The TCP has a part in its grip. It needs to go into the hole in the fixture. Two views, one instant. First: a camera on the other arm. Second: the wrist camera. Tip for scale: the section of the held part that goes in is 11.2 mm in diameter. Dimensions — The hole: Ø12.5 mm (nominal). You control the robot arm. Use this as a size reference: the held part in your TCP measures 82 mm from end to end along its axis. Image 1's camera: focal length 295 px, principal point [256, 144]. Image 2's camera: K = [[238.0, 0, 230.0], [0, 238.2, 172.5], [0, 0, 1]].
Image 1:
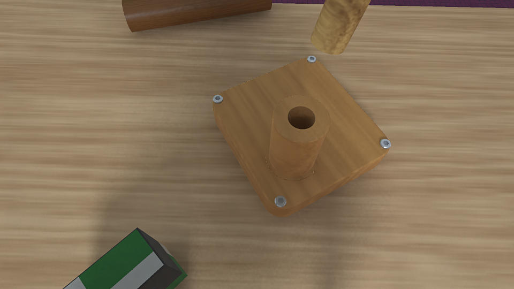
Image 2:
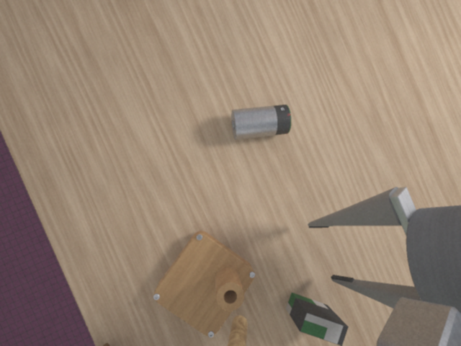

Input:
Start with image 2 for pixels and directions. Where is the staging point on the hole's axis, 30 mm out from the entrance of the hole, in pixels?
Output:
[233, 315]
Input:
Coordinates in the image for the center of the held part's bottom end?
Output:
[239, 323]
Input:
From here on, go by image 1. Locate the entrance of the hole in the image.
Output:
[301, 117]
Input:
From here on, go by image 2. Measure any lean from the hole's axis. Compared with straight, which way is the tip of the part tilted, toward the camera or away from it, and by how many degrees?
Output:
Away from the camera, 10°
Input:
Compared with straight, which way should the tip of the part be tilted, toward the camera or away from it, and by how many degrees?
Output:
Toward the camera, 10°
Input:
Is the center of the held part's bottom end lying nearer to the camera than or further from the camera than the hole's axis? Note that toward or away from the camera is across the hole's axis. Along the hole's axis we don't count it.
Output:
nearer
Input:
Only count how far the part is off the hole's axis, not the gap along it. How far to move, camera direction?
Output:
2 mm away from the camera.
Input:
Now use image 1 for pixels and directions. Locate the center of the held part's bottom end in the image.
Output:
[327, 43]
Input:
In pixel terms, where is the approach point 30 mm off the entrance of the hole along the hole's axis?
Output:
[313, 70]
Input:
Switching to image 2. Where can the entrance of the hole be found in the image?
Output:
[230, 296]
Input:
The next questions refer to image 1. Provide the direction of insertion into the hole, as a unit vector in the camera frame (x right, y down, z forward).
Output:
[-0.01, 0.48, 0.88]
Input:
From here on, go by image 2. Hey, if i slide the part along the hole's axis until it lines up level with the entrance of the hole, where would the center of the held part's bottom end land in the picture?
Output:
[233, 293]
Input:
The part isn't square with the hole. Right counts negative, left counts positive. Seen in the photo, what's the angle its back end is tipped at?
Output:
9°
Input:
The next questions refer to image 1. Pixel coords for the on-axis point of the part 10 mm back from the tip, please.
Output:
[341, 12]
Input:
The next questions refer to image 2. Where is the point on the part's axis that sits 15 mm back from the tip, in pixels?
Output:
[238, 333]
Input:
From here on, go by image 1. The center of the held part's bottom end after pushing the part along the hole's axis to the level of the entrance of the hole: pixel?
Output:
[305, 124]
